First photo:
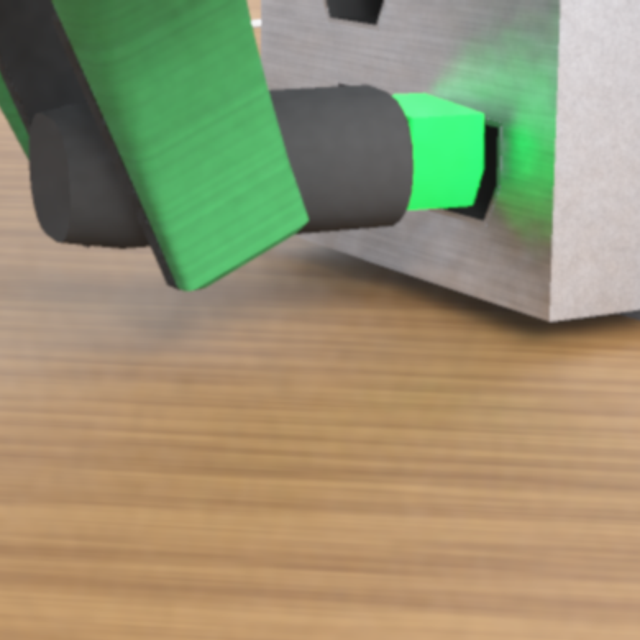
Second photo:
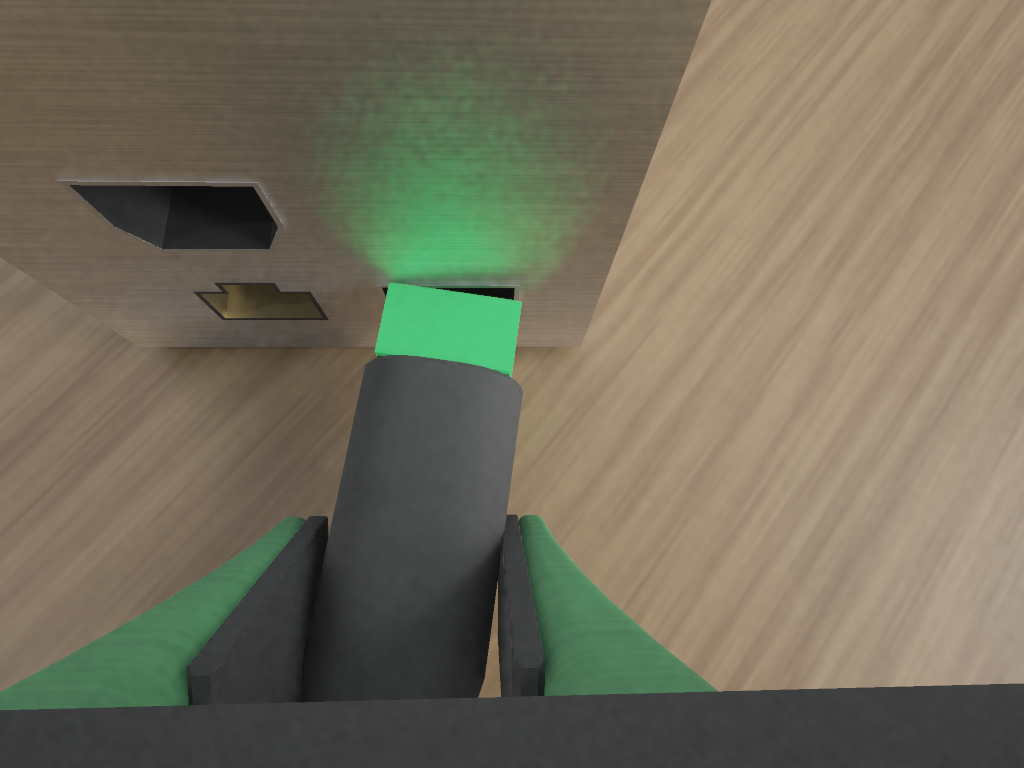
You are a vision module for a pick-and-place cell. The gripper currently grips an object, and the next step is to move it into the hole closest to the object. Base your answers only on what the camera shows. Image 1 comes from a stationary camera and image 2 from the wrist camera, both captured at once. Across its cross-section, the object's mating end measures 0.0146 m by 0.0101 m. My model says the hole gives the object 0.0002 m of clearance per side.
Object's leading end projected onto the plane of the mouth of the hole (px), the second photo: [457, 299]
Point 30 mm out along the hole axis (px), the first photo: [211, 186]

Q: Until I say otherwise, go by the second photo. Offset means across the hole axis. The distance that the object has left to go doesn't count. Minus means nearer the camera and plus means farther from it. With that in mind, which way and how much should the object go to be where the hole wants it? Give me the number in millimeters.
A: +2.0 mm

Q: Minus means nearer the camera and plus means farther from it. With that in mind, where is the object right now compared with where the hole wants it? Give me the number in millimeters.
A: -2.0 mm
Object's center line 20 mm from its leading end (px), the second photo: [428, 479]

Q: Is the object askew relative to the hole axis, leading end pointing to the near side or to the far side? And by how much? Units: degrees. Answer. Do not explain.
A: Near side, 2 degrees

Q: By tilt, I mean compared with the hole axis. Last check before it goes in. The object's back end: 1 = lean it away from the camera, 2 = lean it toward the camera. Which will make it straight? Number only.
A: 2
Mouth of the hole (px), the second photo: [451, 306]
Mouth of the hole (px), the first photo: [458, 166]
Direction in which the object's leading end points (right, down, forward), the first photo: [0.90, -0.11, 0.42]
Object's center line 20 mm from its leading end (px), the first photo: [280, 161]
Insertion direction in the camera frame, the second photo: [-0.01, -0.95, 0.31]
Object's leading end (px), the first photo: [454, 149]
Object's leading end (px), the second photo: [457, 308]
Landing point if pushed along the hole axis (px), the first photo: [463, 149]

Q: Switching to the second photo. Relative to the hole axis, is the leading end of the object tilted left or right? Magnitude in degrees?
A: Right, 8 degrees

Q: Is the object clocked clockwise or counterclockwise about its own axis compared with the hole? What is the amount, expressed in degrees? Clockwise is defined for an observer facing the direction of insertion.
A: Clockwise, 1 degree
